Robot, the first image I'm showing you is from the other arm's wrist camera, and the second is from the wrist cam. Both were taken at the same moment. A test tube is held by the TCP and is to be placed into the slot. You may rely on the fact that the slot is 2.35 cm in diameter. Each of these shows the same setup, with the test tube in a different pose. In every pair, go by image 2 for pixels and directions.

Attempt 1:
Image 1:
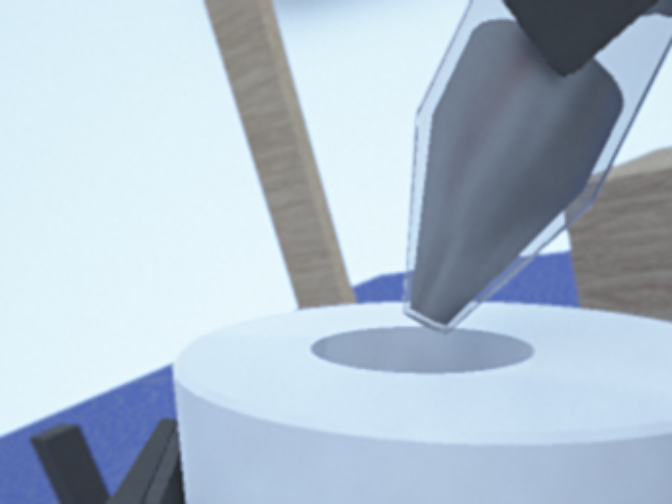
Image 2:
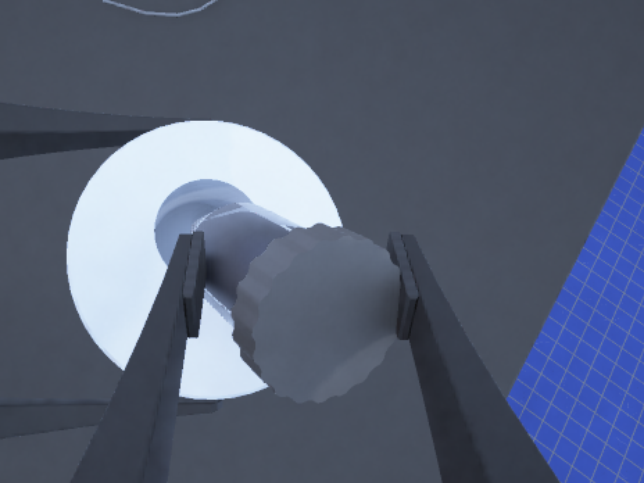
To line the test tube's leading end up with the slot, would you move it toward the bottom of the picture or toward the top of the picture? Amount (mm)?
up, 0.2 mm

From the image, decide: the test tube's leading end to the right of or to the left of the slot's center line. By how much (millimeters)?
left, 2.1 mm
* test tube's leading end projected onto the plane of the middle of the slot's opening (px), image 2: (200, 232)

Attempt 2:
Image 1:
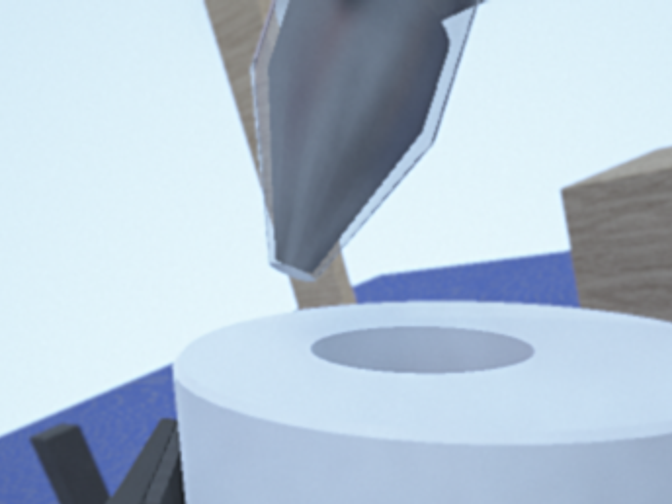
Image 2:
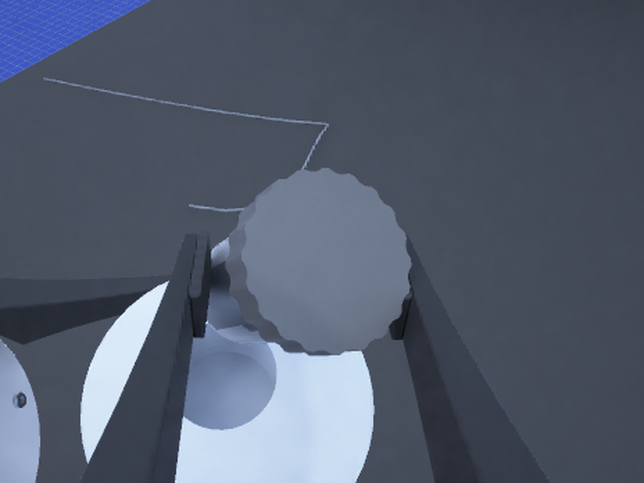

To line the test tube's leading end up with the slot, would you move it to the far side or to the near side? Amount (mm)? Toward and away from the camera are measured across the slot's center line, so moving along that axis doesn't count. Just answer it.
near side, 13.2 mm

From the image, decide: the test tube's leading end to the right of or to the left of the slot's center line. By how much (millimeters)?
right, 2.9 mm
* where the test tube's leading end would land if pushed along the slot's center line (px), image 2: (222, 313)

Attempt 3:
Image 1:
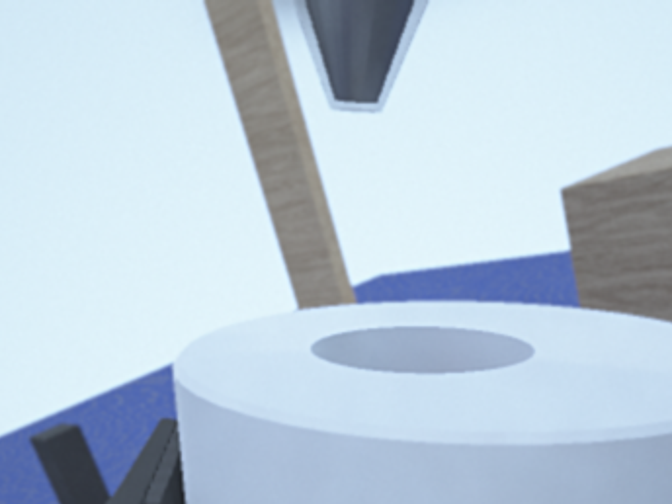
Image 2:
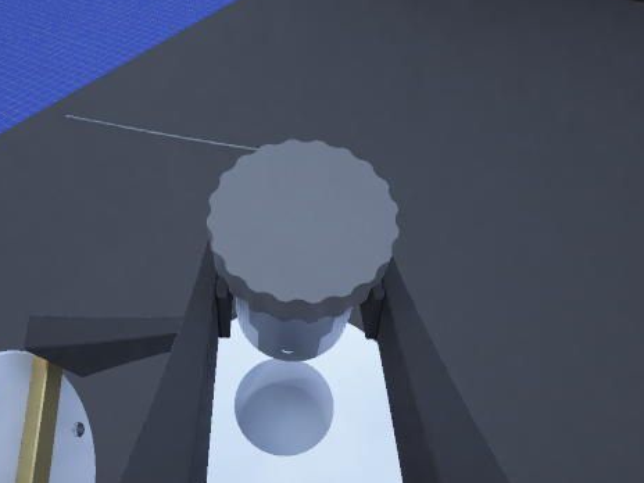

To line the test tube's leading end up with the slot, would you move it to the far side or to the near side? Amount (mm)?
near side, 6.8 mm
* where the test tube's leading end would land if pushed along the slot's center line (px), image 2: (285, 376)
